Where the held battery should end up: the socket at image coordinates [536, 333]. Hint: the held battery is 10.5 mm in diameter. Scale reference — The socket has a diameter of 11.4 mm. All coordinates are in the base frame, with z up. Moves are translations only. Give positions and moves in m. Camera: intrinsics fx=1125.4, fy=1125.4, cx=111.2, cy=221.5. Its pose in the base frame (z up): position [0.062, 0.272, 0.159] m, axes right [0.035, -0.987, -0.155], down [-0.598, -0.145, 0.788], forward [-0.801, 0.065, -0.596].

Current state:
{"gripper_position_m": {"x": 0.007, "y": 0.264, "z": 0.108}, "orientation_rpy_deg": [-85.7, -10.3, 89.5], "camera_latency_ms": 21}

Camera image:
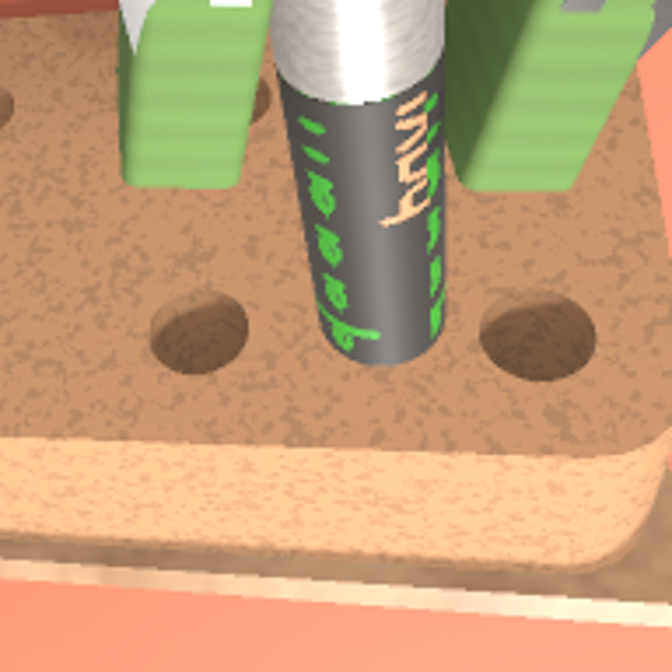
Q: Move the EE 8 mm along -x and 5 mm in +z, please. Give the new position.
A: {"x": -0.001, "y": 0.264, "z": 0.113}
